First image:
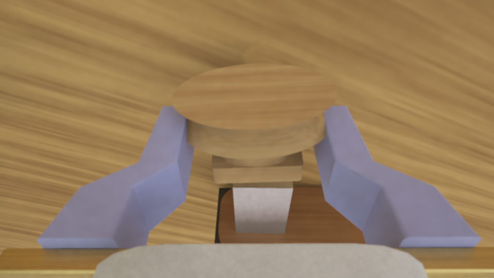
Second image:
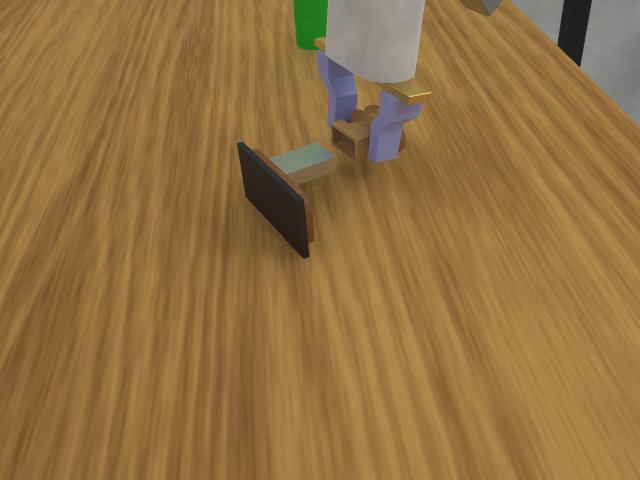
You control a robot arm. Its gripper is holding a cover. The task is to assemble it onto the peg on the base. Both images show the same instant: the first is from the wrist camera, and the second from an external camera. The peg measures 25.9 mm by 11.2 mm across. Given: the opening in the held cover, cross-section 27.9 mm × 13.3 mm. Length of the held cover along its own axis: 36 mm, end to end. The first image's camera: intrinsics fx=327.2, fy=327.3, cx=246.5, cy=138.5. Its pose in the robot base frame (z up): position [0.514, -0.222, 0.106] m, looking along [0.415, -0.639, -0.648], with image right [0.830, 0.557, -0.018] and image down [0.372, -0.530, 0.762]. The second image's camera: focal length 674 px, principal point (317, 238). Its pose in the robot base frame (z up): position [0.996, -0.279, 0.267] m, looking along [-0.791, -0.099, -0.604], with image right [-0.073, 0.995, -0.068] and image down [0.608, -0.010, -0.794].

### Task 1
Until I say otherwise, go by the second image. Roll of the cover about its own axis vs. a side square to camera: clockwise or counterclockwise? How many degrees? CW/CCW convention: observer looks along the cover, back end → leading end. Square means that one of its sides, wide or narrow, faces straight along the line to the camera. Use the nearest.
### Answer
34 deg counterclockwise
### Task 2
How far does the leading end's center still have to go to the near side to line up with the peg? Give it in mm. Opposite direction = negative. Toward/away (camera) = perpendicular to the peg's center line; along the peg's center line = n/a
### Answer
-0.3
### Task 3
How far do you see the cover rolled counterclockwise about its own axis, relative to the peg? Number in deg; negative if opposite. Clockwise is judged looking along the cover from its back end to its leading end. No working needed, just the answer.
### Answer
1
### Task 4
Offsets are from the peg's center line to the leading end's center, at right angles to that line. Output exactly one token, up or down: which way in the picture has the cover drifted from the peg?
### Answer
up
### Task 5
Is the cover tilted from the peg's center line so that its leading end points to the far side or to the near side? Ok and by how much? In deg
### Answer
4 deg to the near side
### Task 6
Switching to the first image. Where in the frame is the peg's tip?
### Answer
(262, 177)
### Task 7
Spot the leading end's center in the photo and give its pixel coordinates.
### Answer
(257, 163)
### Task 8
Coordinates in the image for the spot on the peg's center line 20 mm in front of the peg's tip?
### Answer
(264, 148)
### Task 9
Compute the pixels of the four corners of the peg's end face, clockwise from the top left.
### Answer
(233, 166), (291, 167), (293, 188), (232, 187)
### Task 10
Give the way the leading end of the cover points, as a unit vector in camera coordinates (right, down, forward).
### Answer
[0.06, 0.67, 0.74]
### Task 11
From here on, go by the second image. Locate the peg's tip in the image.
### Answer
(326, 156)
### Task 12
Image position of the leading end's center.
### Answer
(343, 142)
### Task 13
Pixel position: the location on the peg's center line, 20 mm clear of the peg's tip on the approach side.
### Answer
(350, 147)
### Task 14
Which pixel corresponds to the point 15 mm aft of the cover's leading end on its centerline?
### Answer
(360, 136)
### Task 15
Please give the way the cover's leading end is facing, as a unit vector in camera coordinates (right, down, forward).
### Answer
[-0.84, 0.35, -0.42]
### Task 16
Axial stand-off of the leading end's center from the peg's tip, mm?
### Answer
16.3 mm
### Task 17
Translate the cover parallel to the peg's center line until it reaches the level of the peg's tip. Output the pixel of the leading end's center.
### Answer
(323, 149)
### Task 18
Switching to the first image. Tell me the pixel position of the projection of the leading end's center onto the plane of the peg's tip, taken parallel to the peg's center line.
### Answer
(256, 186)
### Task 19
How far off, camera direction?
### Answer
4.7 mm too close to the camera.
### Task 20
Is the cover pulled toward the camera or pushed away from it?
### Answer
pulled
